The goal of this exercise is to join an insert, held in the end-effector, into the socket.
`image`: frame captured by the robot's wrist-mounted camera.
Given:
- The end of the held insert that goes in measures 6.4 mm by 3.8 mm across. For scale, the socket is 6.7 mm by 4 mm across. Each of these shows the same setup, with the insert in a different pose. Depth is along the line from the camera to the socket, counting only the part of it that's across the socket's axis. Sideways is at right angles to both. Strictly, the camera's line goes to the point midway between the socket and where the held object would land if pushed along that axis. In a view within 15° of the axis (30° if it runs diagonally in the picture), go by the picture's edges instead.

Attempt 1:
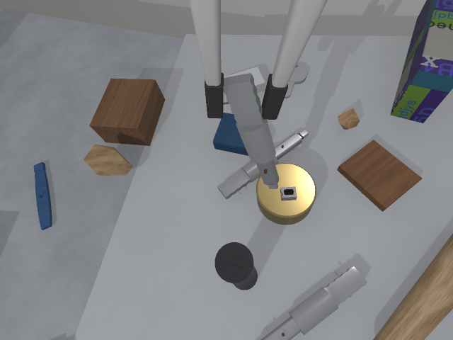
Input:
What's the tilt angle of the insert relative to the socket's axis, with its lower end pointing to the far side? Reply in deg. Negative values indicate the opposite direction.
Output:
-5
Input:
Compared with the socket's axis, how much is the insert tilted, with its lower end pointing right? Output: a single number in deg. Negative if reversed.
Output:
11
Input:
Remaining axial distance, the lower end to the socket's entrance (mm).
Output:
13 mm

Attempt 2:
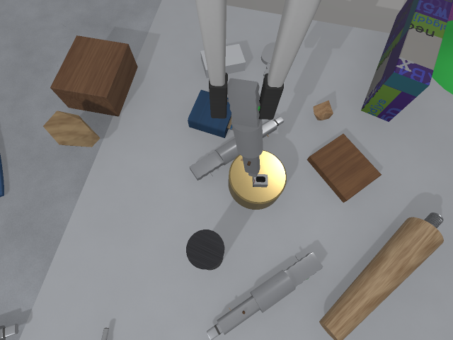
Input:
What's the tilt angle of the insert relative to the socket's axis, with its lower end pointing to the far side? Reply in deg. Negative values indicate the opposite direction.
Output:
0
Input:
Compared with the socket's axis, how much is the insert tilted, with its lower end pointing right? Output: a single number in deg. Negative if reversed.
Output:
10
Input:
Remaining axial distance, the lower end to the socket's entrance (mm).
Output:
6 mm

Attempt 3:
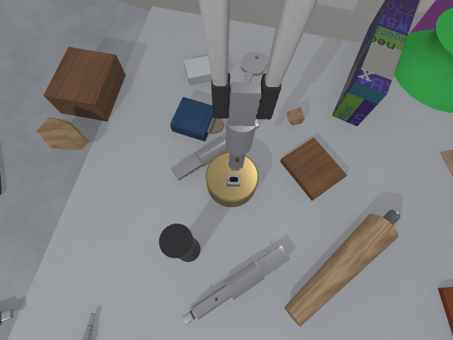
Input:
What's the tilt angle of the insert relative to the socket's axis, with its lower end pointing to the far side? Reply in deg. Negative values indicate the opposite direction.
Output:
0
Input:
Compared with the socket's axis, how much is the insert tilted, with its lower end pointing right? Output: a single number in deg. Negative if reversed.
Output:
0
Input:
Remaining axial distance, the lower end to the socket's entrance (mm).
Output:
Unclear at this size: probably 7 to 30 mm. A closer look would help.

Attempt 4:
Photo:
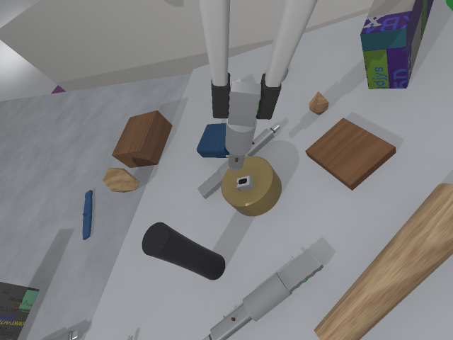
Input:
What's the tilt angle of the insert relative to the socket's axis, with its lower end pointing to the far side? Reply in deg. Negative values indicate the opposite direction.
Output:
29
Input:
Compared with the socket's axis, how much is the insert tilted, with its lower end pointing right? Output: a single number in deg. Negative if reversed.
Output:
-16
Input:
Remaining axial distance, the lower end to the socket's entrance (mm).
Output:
13 mm

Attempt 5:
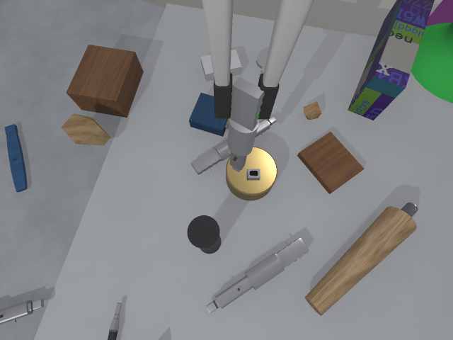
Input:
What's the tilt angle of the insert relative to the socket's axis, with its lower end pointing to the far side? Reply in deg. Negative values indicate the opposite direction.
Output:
-1
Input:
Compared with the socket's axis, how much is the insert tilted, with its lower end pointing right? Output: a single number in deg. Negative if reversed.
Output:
-1
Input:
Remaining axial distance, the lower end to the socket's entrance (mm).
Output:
Unclear at this size: probably 9 to 33 mm. A closer look would help.

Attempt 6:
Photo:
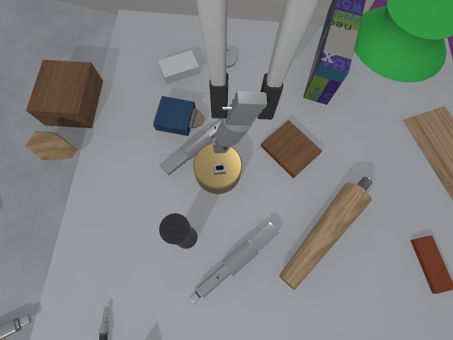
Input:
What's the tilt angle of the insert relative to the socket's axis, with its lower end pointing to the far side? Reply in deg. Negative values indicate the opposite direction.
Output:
9
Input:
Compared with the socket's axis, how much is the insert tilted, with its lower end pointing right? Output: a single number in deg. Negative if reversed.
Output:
-9
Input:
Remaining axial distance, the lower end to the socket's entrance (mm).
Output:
Unclear at this size: probably 21 to 47 mm. A closer look would help.

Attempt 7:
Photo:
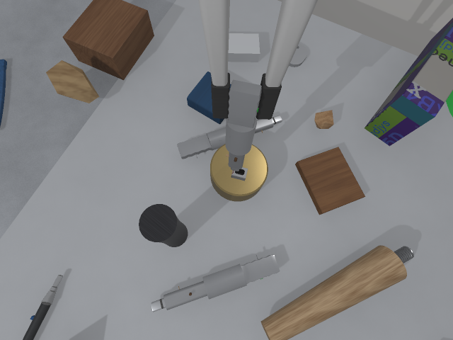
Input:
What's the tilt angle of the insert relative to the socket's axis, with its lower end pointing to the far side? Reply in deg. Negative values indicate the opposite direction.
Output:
-2
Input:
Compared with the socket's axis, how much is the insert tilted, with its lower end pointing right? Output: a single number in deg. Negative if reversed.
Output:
2
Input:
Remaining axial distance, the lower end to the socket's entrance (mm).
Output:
2 mm

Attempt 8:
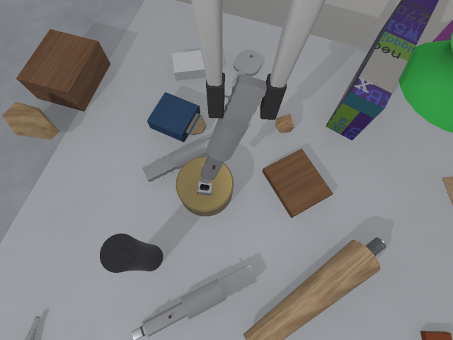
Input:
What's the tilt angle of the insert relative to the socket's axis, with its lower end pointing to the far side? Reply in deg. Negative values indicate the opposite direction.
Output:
-6
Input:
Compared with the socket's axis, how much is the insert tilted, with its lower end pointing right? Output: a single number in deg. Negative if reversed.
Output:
-17
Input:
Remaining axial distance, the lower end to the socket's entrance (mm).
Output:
Unclear at this size: probably 0 to 18 mm. A closer look would help.
